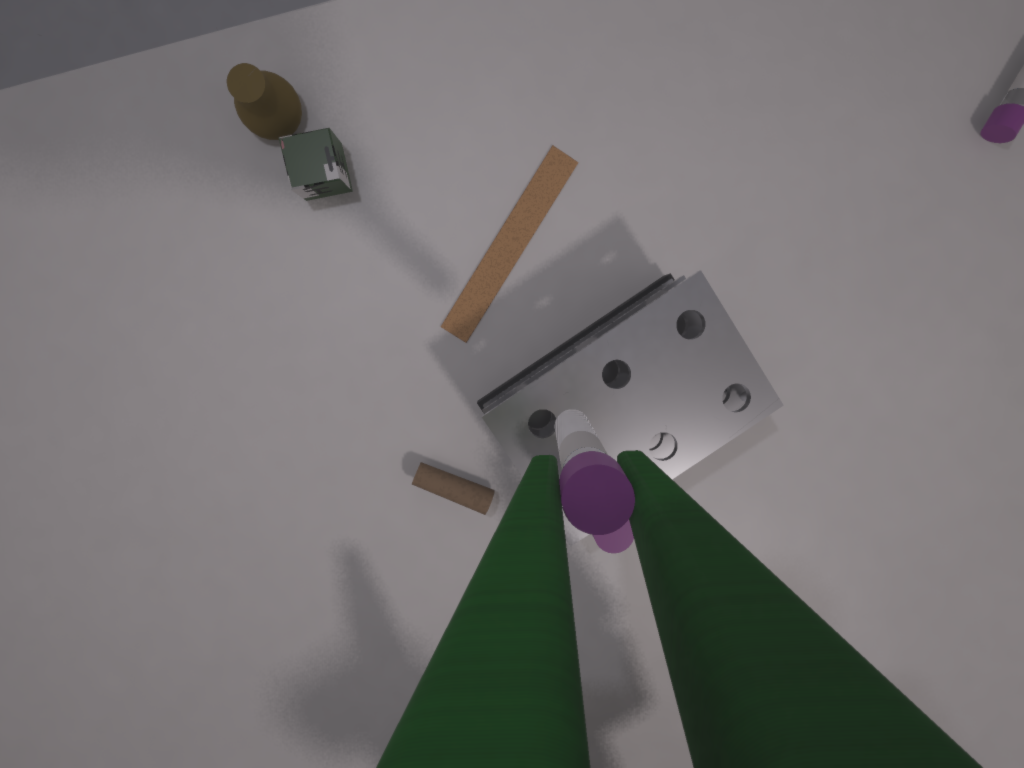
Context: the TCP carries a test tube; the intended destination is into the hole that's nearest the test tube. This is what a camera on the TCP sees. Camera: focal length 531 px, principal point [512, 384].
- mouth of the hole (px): [542, 423]
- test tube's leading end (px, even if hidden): [571, 426]
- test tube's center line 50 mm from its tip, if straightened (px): [601, 459]
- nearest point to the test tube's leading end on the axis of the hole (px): [554, 444]

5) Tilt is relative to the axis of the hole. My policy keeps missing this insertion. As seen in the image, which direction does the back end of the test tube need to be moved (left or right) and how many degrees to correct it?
Right, 5 degrees
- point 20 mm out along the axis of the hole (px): [547, 432]
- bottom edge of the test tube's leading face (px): [571, 441]

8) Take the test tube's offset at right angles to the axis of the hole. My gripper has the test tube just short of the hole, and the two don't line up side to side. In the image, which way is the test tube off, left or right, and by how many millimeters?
Right, 6.2 mm

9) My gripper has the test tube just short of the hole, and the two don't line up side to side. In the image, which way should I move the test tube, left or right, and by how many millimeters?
Left, 6.2 mm

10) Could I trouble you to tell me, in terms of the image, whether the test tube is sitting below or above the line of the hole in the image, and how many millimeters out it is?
Above, 6.6 mm

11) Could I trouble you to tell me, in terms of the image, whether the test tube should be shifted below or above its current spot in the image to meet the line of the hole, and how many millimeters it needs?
Below, 6.6 mm
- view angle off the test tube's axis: 11°
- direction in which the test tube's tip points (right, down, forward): [0.05, -0.11, 0.99]
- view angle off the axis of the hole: 11°

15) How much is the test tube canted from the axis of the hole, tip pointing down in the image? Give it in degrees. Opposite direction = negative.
0

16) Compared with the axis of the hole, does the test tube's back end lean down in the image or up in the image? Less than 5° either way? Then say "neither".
neither
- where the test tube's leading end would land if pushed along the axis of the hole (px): [556, 408]
